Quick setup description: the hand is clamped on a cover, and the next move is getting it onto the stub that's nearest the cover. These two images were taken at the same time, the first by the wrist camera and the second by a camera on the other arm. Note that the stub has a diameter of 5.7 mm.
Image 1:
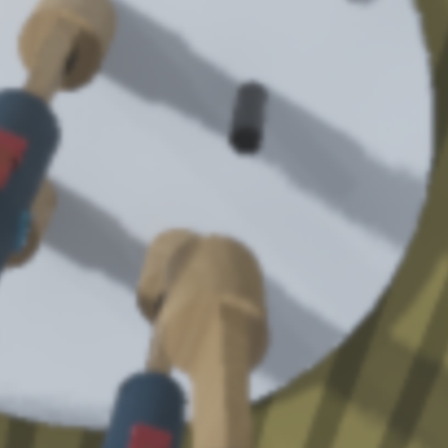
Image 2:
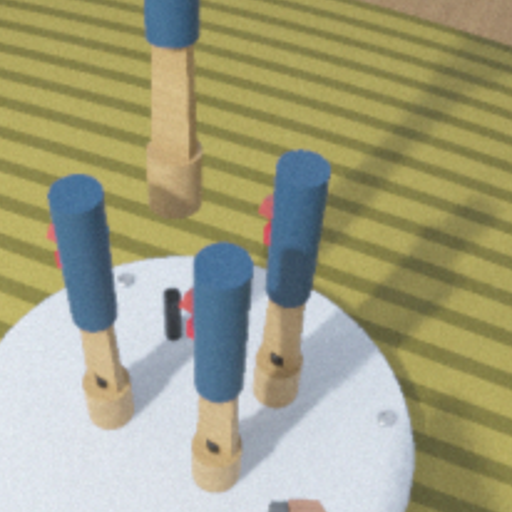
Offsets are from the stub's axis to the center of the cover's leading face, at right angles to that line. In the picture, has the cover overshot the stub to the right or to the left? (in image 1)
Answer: It has overshot to the left.
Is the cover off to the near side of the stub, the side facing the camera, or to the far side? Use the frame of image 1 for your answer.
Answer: far
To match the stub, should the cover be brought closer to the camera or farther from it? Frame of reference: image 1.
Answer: Closer
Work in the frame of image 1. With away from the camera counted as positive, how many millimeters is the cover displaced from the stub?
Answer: 2.8 mm
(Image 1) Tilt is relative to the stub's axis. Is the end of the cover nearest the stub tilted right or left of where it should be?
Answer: left
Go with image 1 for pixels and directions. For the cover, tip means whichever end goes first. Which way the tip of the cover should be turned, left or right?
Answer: It should be turned to the right.
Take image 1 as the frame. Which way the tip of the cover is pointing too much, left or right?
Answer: It points too much to the left.
